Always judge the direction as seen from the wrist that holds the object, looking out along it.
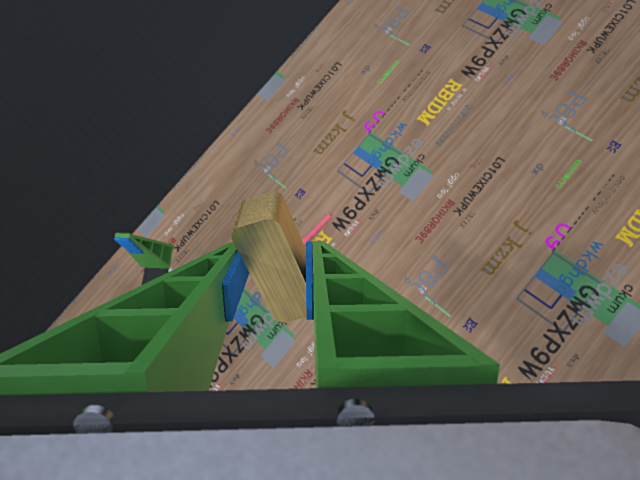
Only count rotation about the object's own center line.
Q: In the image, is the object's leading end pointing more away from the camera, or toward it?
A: Away
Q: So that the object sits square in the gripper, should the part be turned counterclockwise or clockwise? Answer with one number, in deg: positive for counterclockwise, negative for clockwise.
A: -18.2
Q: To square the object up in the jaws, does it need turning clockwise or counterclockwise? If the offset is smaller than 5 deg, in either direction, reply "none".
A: Clockwise
